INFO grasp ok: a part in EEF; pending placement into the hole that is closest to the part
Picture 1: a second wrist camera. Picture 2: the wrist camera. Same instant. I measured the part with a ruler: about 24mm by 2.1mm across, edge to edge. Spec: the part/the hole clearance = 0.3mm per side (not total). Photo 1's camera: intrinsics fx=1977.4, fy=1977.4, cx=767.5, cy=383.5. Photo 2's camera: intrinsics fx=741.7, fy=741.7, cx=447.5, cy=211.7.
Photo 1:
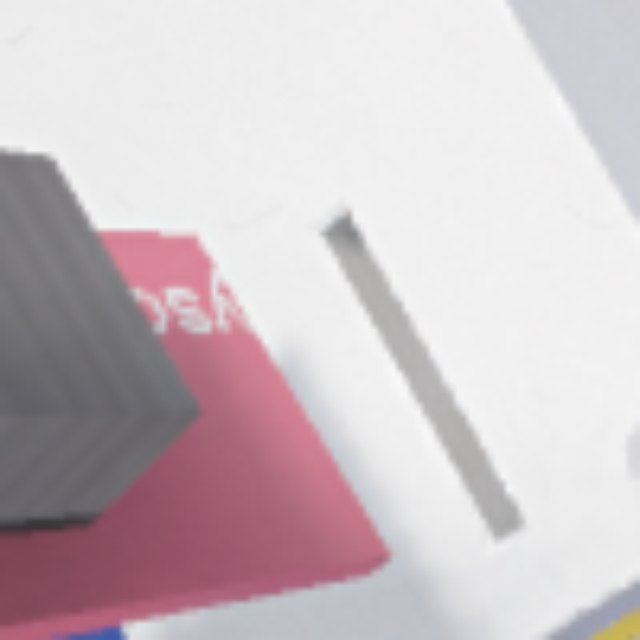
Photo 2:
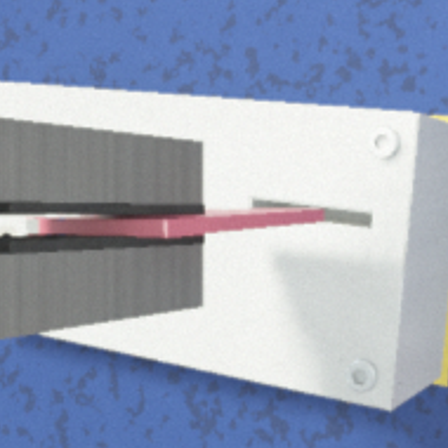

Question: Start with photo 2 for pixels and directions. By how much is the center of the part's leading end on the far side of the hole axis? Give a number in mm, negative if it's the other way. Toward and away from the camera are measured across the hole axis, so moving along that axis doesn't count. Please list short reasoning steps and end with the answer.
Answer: Photo 2: leading end at (262, 215), hole at (308, 213)
Photo 1: leading end at (283, 400), hole at (416, 377)
Let g be the gap along the axis, d the offset away from photo 2's camera, and s the offset downward in photo 2
s ≈ 0.0 mm
In photo 2 it looks 7.3 mm out along the axis: 0.5 g + 0.87 d = 7.3
In photo 1 it looks -0.1 mm across the axis (down is positive): -0.86 d + 0.51 s = -0.1
Solving: g = 14.4 mm, d = 0.1 mm
Answer: 0.1
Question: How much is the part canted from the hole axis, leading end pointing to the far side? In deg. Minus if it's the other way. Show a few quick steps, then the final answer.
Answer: If it were straight, the part would be seen about 33° from end-on
It's seen about 39° from end-on
Its back end leans 39 - 33 = 6° to the far side, so its leading end points to the near side
Answer: -6
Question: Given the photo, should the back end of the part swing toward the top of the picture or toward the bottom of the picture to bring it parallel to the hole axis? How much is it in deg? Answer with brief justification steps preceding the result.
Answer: Leading end at (262, 215)
30 mm back along its center line: (105, 226)
If it were straight, that would be at (123, 221)
The difference has a component of 4.6 px toward the bottom of the picture
At about 8.14 px/mm, that's 4.6 / 8.14 = 0.6 mm
Its back end leans asin(0.6 / 30) = 1° that way, so its leading end points toward the top of the picture
Answer: Up, 1°
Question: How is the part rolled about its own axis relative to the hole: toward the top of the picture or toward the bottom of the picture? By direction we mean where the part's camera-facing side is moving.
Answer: Up
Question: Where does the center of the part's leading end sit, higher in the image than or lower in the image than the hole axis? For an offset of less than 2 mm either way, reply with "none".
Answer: none
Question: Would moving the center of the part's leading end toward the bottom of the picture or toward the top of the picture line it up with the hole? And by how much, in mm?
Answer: 0.0 mm
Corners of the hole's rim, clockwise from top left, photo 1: (315, 232), (341, 211), (521, 527), (492, 546)
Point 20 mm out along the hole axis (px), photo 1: (226, 412)
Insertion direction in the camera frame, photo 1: [0.38, -0.10, 0.92]
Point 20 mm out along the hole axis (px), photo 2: (242, 215)
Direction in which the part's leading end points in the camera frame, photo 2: [0.42, -0.04, 0.91]
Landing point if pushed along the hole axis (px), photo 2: (308, 213)
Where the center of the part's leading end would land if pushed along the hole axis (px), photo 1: (415, 377)
